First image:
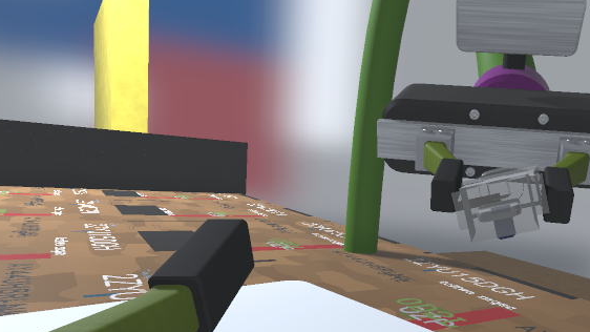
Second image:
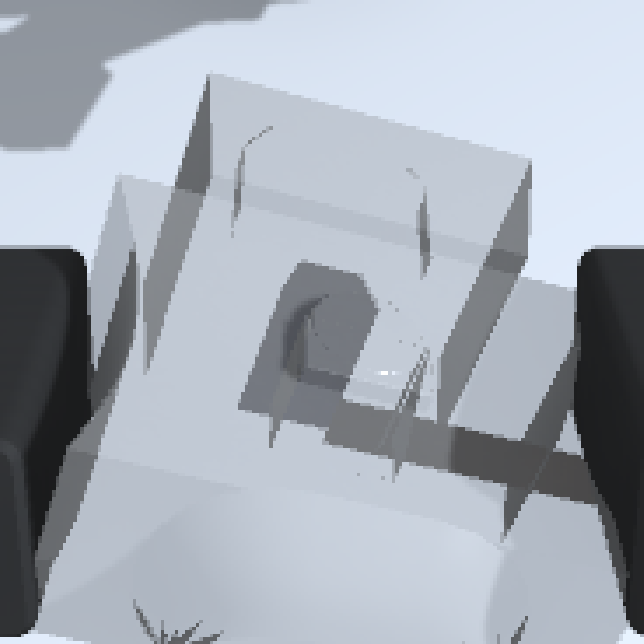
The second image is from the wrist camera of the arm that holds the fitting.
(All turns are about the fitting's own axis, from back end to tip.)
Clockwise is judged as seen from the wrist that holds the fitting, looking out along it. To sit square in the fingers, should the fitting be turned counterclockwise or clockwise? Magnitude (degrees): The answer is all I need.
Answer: counterclockwise, 18 degrees
